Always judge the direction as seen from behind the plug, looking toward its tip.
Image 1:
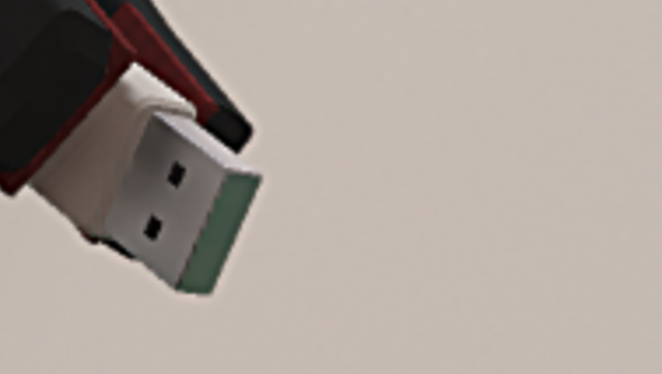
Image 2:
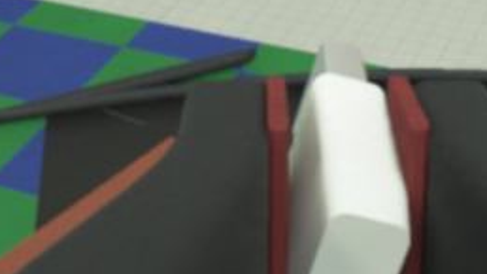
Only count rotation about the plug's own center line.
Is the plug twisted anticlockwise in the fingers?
no
